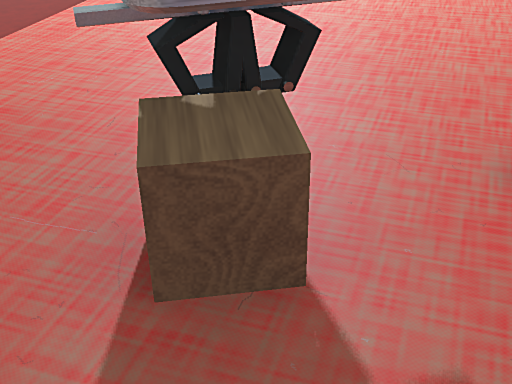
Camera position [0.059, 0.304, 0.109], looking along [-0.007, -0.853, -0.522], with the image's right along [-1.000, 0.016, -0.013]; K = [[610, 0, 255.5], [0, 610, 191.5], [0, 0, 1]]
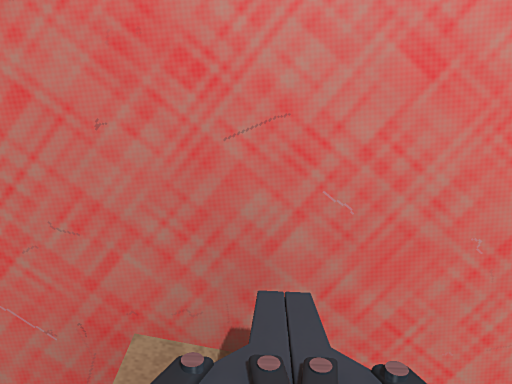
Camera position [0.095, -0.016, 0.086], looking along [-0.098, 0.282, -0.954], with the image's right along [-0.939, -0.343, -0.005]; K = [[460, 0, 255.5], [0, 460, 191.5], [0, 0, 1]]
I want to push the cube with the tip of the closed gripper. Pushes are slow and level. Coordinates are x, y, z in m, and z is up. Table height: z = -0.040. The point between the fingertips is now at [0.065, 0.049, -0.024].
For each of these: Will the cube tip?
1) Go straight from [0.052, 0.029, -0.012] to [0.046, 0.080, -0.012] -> No.
